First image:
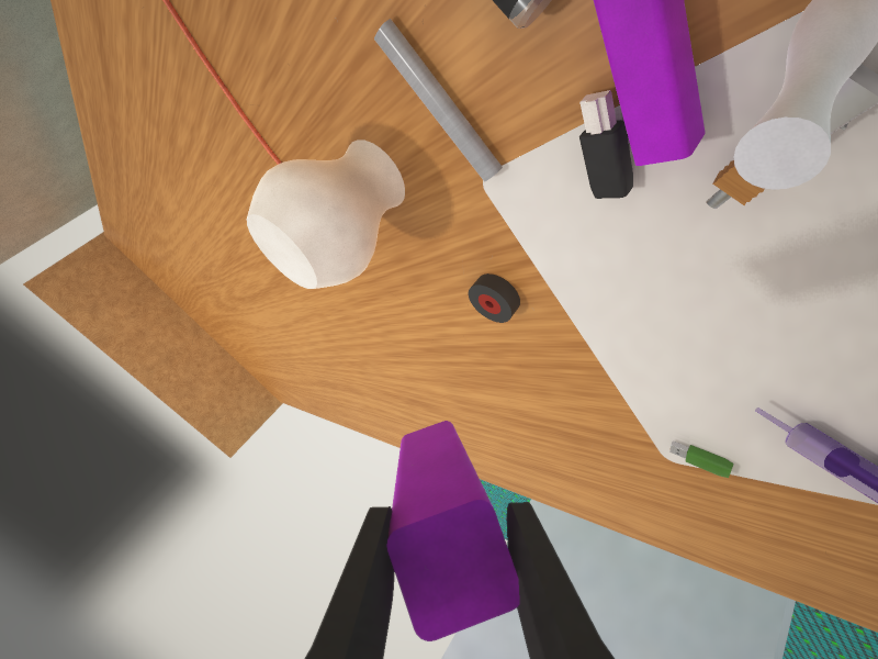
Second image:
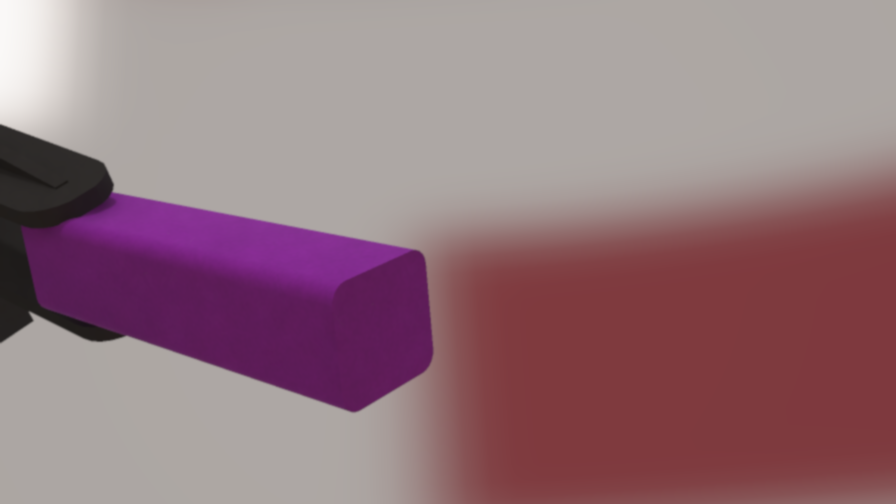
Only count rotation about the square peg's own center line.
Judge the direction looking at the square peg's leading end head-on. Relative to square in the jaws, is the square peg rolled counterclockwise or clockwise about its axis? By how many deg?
17 deg clockwise
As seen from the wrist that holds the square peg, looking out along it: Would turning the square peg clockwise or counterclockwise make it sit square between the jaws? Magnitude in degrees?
17 deg clockwise
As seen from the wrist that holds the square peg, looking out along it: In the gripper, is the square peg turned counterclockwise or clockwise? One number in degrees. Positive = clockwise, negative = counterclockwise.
-17
